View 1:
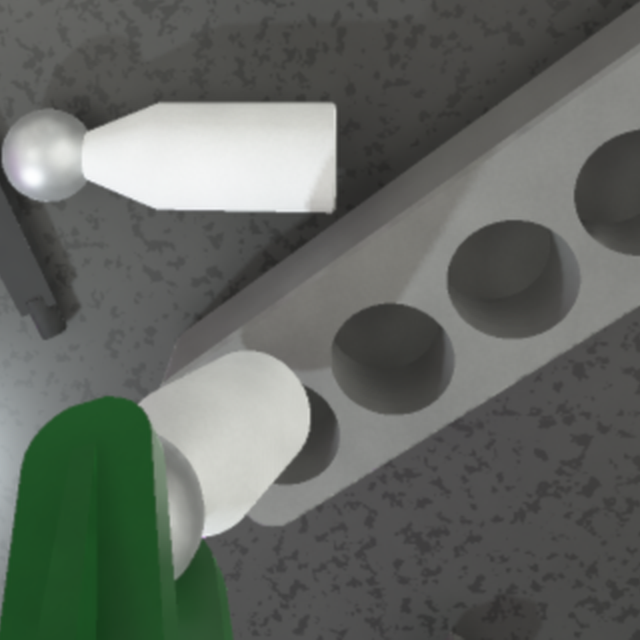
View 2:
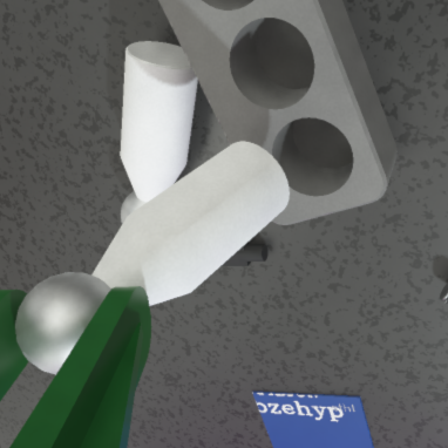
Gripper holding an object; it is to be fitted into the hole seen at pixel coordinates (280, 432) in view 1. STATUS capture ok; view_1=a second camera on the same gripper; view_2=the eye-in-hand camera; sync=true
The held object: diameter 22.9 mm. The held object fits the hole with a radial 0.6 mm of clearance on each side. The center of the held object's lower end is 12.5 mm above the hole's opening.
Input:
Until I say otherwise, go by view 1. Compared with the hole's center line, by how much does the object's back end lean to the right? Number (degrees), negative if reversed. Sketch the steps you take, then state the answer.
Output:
Leading end at x=251, y=410
30 mm back along its center line: x=202, y=448
If it were straight, that would be at x=240, y=502
The difference has a component of 42.5 px to the left
At about 6.27 px/mm, that's 42.5 / 6.27 = 6.8 mm
Its back end leans asin(6.8 / 30) = 13° that way, so its leading end points to the right
Answer: -13

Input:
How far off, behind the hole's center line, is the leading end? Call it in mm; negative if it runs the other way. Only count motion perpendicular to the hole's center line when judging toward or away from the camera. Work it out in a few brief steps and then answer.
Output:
View 1: leading end at x=251, y=410, hole at x=280, y=432
View 2: leading end at x=256, y=178, hole at x=311, y=158
Let g be the gap along the axis, d the offset away from view 1's camera, and s the offset to the right in view 1
s ≈ -6.1 mm
In view 1 it looks -3.6 mm out along the axis: 0.49 g + 0.87 d + 0.03 s = -3.6
In view 2 it looks -9.5 mm across the axis (right is positive): 0.98 d - 0.2 s = -9.5
Solving: g = 12.4 mm, d = -10.9 mm
Answer: -10.9

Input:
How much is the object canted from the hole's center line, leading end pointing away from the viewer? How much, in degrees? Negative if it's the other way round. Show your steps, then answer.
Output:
Leading end at x=251, y=410
30 mm back along its center line: x=202, y=448
If it were straight, that would be at x=240, y=502
The difference has a component of 41.4 px toward the viewer
At about 5.57 px/mm, that's 41.4 / 5.57 = 7.4 mm
Its back end leans asin(7.4 / 30) = 14° that way, so its leading end points away from the viewer
Answer: +14
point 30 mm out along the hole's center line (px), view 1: x=276, y=521
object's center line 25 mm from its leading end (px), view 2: x=194, y=226
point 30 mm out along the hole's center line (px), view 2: x=279, y=205
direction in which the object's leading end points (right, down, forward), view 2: [0.59, -0.53, 0.61]
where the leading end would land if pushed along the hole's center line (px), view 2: x=270, y=161
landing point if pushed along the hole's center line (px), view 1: x=255, y=380
